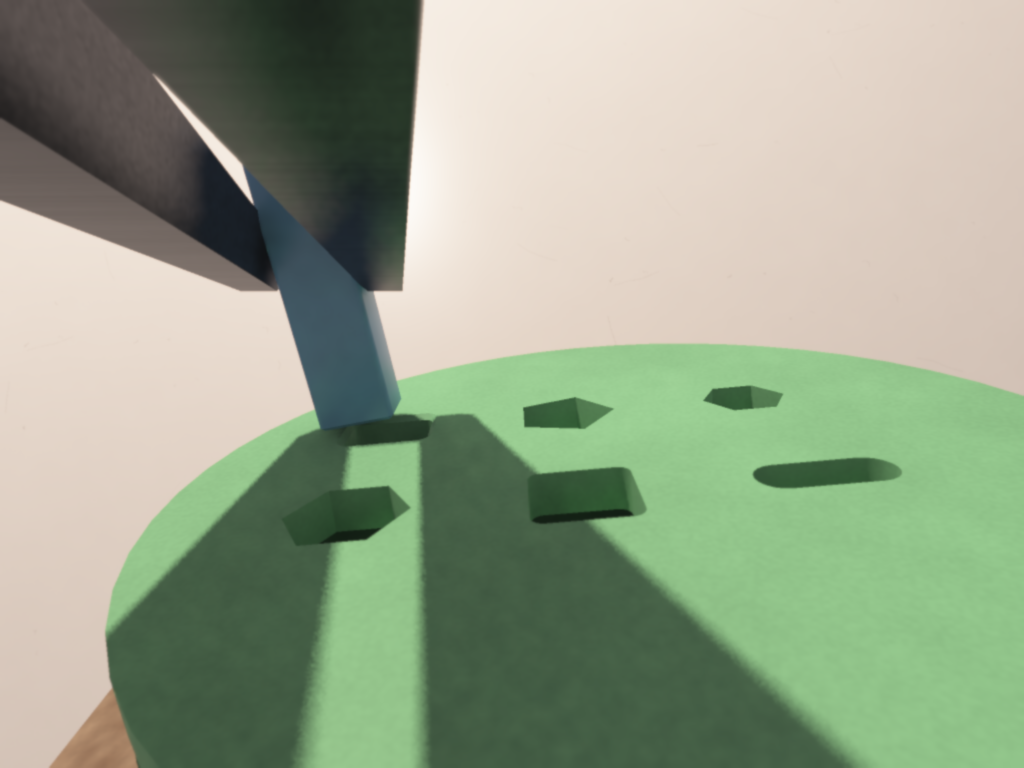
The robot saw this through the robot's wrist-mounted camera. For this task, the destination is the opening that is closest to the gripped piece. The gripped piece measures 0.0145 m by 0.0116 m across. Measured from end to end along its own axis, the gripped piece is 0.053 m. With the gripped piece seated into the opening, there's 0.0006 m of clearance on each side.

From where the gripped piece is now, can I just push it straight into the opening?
No. Swing the gripped piece's rear end 6° right, pivoting on its leading end. Shift the gripped piece 4 mm right and 4 mm closer to the camera. Then slide it straight in.

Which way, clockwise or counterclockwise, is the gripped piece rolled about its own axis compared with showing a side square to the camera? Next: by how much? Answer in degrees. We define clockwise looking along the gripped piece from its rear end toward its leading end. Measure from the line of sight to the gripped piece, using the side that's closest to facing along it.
17° clockwise

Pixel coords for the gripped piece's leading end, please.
(362, 415)

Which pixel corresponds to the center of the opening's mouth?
(388, 428)

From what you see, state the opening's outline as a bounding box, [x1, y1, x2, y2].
[339, 414, 432, 445]

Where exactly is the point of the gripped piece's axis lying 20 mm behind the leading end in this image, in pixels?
(335, 318)

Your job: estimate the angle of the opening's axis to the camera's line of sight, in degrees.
71

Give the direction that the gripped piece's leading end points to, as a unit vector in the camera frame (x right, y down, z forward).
[0.20, 0.94, 0.27]

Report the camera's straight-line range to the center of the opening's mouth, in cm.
13.0 cm

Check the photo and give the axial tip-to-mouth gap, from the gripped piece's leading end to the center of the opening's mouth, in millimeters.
2

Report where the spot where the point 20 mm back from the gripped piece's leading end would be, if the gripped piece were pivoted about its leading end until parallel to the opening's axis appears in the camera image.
(346, 316)

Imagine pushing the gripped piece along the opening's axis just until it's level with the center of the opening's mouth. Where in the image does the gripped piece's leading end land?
(364, 425)

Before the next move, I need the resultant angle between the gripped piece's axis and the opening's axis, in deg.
6
